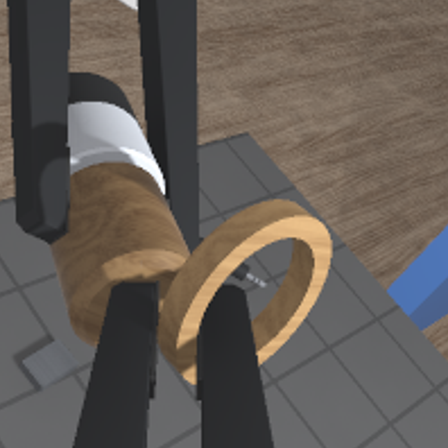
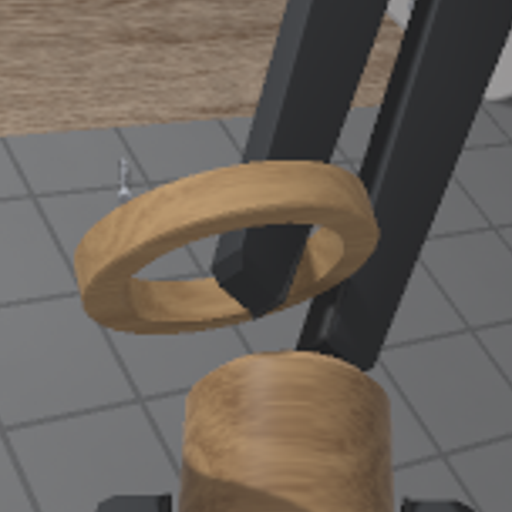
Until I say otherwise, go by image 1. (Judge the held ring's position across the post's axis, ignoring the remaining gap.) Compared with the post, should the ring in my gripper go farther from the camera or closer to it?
It should go farther from the camera.
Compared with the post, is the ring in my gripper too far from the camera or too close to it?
It's too close to the camera.
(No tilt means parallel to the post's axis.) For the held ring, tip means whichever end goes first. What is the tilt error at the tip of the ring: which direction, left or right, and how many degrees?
Left, 19.0°
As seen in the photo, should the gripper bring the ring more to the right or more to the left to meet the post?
It should bring it more to the left.
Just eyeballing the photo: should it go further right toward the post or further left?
It should go further left.
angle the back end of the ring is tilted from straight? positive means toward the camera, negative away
-7.3°
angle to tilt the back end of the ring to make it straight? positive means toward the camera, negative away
+7.3°
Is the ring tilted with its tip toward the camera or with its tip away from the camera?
It's tilted 7.3° with its tip toward the camera.
